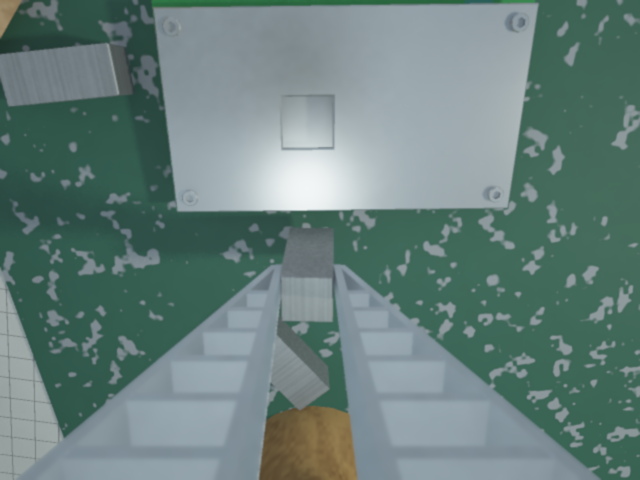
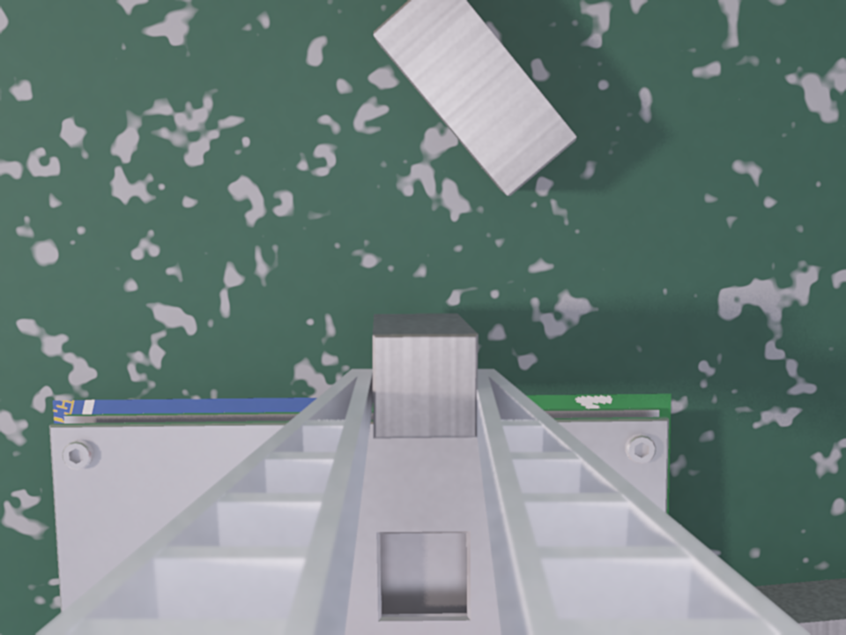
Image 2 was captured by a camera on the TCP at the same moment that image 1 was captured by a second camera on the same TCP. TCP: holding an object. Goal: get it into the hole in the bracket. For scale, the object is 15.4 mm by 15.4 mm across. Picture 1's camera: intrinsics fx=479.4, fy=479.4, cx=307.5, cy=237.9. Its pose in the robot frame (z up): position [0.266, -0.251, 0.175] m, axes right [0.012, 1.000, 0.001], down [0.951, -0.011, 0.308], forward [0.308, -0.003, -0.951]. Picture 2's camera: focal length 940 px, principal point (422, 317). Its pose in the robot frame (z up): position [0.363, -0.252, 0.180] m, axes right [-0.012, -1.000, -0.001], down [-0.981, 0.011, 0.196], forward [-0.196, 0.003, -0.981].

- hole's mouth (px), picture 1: (307, 123)
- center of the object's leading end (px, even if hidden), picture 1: (311, 247)
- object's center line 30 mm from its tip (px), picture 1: (307, 289)
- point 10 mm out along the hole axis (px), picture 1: (307, 127)
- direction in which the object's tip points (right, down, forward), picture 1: [0.05, -0.41, 0.91]
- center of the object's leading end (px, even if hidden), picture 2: (415, 355)
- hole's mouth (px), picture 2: (423, 576)
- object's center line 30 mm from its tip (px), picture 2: (423, 380)
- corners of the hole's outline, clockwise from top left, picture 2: (379, 535), (467, 534), (467, 617), (381, 618)
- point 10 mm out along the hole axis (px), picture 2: (423, 598)
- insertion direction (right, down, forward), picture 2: [0.00, -0.13, 0.99]
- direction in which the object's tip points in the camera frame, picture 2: [-0.05, -0.09, 0.99]
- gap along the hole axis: 2.1 mm
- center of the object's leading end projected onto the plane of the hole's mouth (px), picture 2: (416, 353)
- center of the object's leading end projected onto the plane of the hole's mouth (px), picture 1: (311, 244)

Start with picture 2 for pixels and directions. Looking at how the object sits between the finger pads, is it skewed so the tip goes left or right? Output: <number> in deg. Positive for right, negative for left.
-2.7

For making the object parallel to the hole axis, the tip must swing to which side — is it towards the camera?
yes

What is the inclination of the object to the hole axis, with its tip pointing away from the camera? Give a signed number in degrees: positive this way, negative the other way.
2.2

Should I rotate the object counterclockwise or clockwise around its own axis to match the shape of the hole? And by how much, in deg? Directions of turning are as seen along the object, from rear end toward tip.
counterclockwise, 0.7 deg

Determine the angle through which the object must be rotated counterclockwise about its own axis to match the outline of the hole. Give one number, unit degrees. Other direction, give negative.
0.7

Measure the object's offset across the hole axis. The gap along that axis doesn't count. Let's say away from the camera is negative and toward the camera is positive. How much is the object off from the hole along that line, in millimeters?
+43.6 mm

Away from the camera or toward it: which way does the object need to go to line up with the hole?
away

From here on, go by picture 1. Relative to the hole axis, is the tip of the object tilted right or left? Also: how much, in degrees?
right, 2.8 deg

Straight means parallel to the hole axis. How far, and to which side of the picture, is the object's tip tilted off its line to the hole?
2.8° to the right
